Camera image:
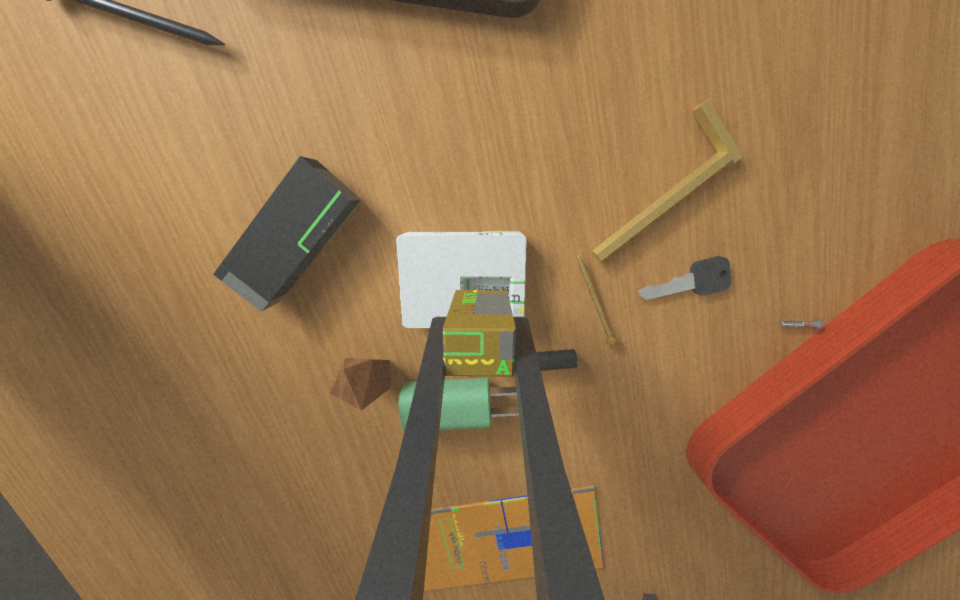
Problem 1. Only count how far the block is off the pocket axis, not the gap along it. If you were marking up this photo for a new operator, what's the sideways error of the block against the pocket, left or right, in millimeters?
Left, 2.5 mm

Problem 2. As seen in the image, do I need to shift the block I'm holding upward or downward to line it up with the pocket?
downward

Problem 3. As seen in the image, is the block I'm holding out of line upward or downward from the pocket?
upward

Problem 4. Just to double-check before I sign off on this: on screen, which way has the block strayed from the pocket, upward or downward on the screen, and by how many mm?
Upward, 3.4 mm
